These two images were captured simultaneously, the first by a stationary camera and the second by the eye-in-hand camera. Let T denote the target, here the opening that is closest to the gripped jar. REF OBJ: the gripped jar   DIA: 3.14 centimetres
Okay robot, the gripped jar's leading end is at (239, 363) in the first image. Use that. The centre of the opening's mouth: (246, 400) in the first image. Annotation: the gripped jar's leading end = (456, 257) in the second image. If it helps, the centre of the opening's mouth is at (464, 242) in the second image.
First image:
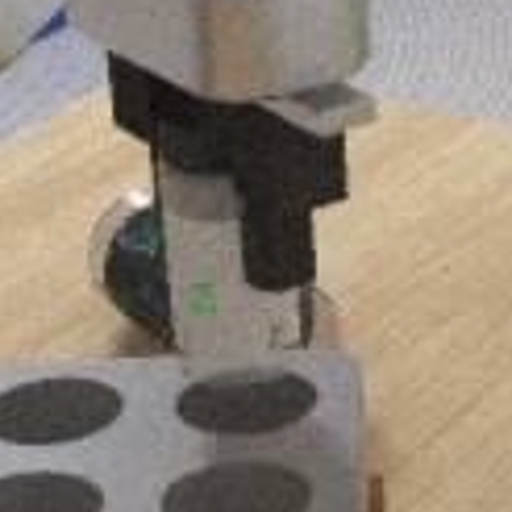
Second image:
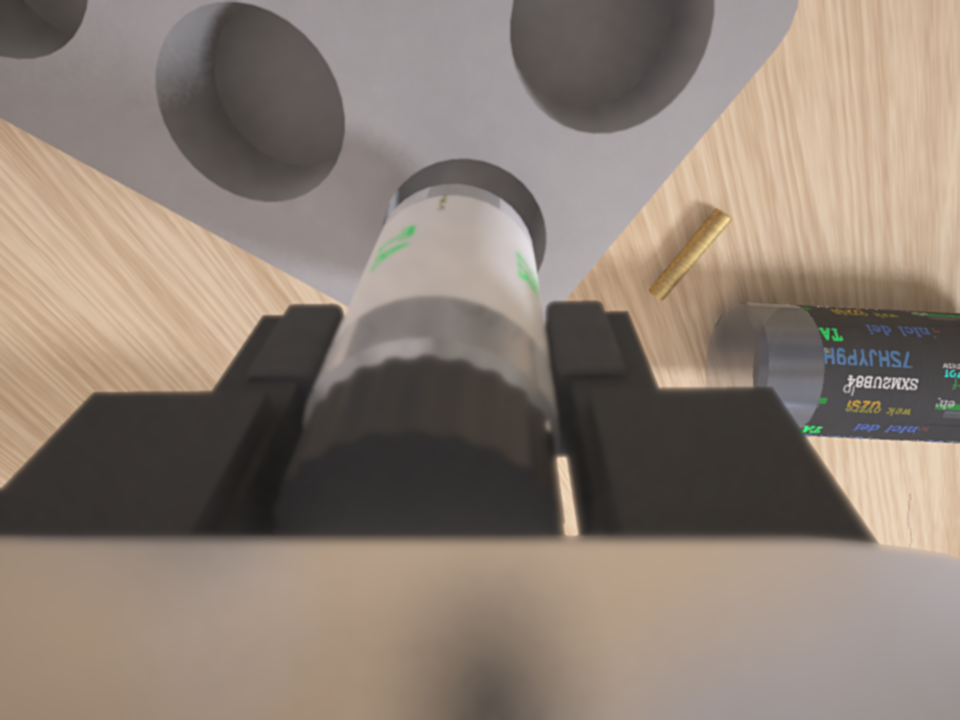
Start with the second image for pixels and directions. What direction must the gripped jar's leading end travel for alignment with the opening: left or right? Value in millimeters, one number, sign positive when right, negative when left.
+1.3
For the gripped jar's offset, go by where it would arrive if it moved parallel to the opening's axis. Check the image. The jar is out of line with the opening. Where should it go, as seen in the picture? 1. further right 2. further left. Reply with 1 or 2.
1
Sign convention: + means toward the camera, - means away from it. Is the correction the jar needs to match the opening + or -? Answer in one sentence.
The correction is -.
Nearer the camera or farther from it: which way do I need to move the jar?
Farther from it.
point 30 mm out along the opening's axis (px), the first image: (237, 296)
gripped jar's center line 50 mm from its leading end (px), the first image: (224, 183)
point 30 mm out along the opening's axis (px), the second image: (457, 307)
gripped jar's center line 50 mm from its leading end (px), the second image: (436, 413)
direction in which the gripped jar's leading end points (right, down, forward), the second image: [0.02, -0.56, 0.83]
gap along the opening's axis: 11.9 mm
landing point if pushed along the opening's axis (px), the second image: (459, 235)
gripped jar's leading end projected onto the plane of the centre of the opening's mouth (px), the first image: (243, 404)
